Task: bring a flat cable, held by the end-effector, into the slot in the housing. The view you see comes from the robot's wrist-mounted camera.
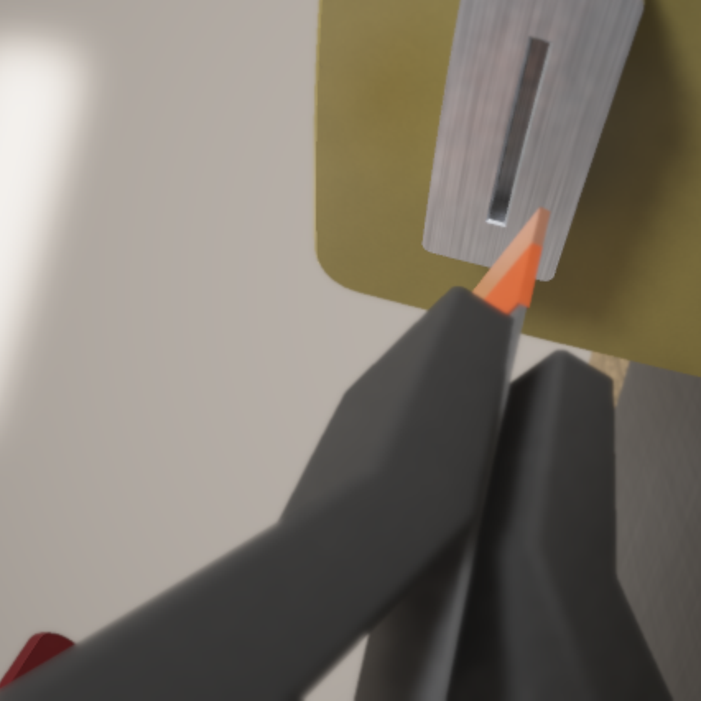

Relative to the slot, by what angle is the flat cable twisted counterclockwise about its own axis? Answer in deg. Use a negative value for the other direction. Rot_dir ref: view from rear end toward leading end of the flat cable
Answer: -16.0

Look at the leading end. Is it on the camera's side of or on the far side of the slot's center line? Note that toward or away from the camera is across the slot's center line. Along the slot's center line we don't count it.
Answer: far side

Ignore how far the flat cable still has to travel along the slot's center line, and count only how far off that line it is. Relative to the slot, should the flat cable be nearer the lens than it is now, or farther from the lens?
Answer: Nearer

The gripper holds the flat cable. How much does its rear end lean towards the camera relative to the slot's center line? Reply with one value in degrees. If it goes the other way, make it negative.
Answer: -8.2

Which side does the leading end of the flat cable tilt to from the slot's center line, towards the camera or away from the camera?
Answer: towards

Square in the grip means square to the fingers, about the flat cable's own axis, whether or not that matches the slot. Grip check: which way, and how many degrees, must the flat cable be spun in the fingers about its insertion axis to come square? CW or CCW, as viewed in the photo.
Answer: CW 9.2°
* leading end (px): (492, 273)
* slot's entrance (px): (515, 140)
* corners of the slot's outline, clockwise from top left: (531, 39), (549, 44), (503, 224), (488, 220)
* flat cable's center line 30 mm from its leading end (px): (415, 582)
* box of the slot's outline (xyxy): [488, 39, 549, 224]
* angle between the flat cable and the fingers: 8.2°
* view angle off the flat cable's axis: 54.0°
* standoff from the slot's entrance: 12.7 mm
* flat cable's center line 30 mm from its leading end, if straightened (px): (419, 568)
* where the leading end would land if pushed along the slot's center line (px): (514, 193)
